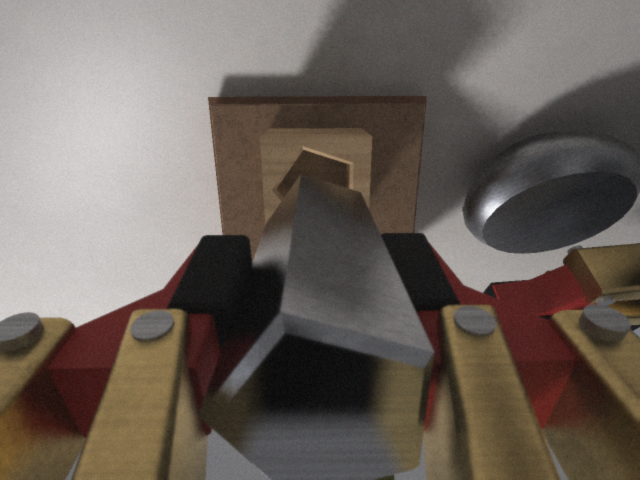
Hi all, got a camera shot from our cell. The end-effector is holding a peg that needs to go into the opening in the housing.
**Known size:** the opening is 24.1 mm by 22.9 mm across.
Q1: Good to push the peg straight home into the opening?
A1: Yes. It's lined up and straight, so guide it straight in.
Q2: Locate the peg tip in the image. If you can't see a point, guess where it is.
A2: (318, 220)
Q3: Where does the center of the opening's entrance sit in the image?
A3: (316, 189)
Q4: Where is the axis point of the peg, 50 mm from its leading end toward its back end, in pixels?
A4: (322, 360)
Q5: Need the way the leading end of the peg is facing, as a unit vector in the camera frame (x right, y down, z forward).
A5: [-0.02, -0.37, 0.93]
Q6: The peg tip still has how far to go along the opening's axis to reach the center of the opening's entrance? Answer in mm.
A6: Can't tell exactly from nearly end-on: roughly 28 to 41 mm. A side view would help.
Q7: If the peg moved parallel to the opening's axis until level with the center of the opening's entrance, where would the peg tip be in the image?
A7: (316, 189)
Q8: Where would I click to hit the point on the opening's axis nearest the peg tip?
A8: (318, 220)
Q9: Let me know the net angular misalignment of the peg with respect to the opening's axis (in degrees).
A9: 0°
